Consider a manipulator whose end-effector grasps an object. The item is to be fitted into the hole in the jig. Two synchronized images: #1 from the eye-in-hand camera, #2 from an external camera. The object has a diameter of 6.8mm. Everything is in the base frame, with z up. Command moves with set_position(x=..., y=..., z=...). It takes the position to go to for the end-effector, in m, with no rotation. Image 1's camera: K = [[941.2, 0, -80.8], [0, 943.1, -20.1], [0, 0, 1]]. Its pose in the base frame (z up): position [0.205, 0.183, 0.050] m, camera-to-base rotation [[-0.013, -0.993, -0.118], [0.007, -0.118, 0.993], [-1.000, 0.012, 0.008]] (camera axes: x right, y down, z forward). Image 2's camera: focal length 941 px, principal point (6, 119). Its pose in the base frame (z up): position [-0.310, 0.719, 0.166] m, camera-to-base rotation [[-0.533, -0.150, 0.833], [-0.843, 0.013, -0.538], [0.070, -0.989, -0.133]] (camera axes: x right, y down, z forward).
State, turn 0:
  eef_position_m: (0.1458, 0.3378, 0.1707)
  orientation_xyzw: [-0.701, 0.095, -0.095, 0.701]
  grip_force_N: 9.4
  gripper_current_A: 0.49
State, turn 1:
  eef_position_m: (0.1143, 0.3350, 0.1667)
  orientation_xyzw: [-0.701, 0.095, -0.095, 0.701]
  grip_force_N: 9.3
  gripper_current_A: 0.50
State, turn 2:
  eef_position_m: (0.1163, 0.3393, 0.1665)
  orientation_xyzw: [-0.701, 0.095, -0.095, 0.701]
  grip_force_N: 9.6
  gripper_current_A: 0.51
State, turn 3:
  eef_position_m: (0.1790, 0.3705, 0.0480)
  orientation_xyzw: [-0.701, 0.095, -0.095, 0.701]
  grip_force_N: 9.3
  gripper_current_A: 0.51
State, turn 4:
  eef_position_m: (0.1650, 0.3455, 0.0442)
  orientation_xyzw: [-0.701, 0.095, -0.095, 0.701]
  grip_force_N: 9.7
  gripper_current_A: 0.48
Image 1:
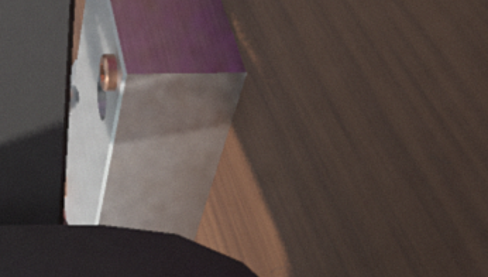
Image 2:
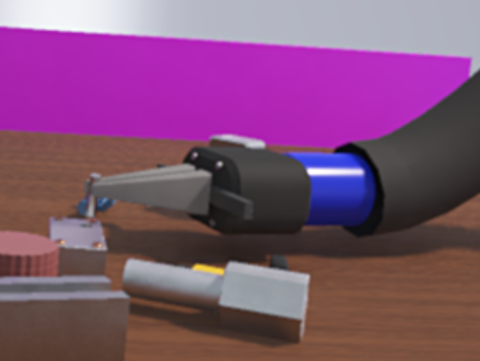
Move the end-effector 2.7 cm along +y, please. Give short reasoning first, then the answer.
Now at (0.1650, 0.3455, 0.0442)
Move by (0.0000, 0.0270, 0.0000)
x: 0.1650 + 0.0000 = 0.1650
y: 0.3455 + 0.0270 = 0.3725
z: 0.0442 + 0.0000 = 0.0442
So: set_position(x=0.1650, y=0.3725, z=0.0442)
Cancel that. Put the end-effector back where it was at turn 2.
set_position(x=0.1163, y=0.3393, z=0.1665)
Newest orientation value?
[-0.701, 0.095, -0.095, 0.701]
